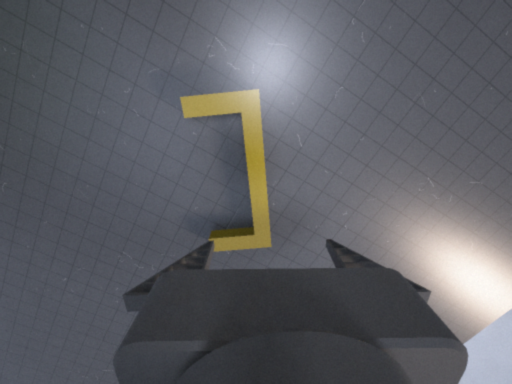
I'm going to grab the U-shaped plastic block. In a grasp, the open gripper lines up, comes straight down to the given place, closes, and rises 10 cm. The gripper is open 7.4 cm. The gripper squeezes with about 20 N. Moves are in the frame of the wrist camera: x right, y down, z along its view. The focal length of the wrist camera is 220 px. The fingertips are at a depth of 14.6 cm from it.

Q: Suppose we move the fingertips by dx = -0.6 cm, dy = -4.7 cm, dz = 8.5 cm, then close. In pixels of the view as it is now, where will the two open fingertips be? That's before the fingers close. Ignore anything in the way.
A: (223, 179) and (294, 178)

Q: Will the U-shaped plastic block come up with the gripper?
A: Yes
